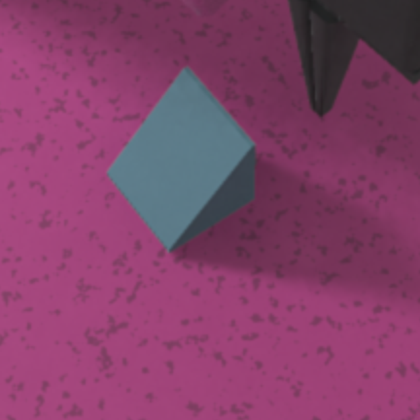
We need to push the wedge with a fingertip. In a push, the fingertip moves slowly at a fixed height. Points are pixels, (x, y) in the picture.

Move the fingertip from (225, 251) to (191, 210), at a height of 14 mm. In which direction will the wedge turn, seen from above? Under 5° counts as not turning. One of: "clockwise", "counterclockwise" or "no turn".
clockwise

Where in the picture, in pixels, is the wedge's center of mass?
(191, 161)

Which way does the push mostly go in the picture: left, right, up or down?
up
